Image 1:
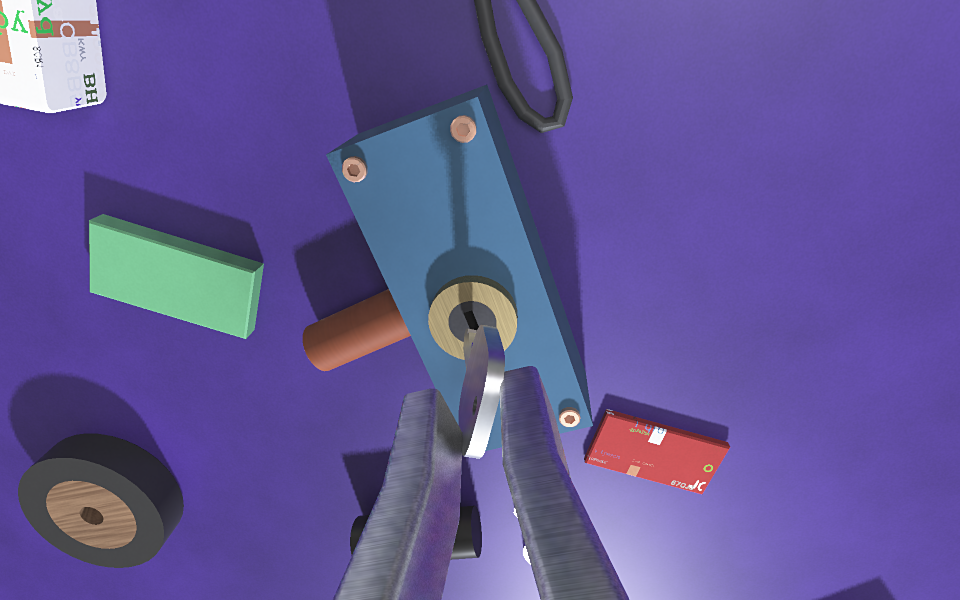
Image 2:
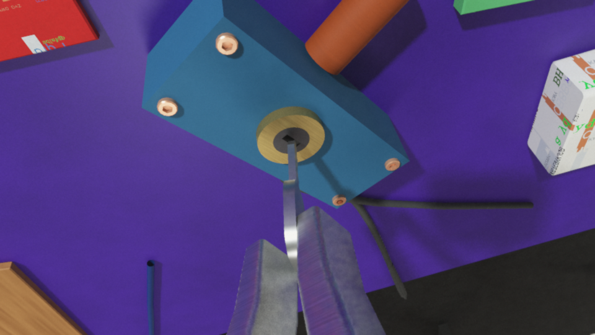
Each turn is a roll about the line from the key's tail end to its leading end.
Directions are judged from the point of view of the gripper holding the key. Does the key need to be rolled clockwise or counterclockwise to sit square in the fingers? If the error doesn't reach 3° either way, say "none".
Counterclockwise
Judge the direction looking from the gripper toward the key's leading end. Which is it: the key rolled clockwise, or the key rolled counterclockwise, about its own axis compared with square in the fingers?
Clockwise
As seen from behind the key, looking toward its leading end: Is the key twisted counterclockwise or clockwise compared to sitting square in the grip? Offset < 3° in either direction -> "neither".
Clockwise
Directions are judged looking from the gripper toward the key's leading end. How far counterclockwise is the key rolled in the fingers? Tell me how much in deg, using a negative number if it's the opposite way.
-31
